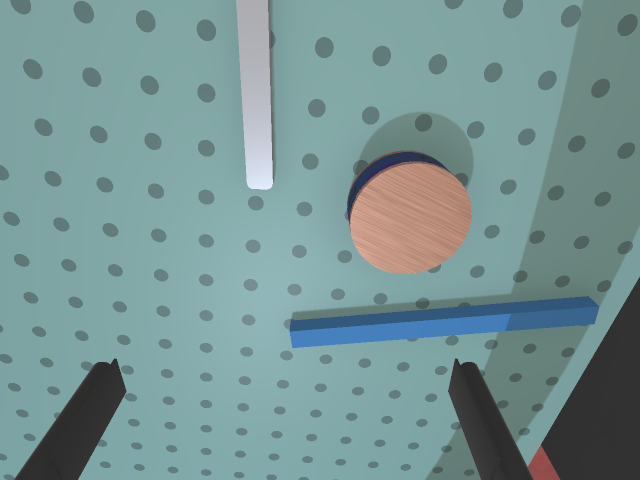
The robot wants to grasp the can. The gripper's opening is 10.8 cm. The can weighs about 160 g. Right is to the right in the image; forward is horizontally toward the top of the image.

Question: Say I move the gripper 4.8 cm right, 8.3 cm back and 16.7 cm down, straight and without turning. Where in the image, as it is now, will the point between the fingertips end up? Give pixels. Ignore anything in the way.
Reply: (364, 293)

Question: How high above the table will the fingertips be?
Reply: 2.3 cm

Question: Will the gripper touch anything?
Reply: No
